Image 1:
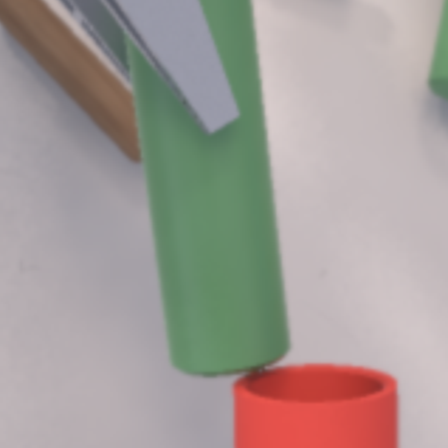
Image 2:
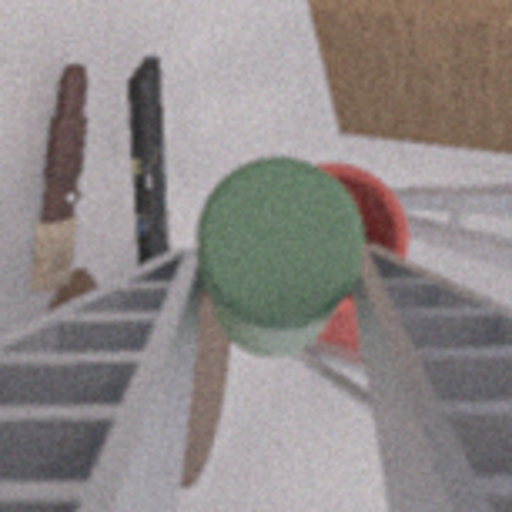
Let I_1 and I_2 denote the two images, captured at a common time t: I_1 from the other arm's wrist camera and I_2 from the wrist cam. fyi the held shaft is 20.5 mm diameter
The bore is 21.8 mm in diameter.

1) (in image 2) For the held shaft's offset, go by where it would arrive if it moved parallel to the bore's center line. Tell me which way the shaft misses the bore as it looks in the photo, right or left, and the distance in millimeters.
Left, 11.4 millimeters
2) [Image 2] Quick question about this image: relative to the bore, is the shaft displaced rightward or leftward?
It's displaced leftward.
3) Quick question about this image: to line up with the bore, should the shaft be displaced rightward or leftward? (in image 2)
It should be displaced rightward.
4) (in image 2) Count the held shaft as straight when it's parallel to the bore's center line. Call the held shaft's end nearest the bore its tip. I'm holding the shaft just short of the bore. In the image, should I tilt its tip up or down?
Down
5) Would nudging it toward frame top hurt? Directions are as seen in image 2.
No
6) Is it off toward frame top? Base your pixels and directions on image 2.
No
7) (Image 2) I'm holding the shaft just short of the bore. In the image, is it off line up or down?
down
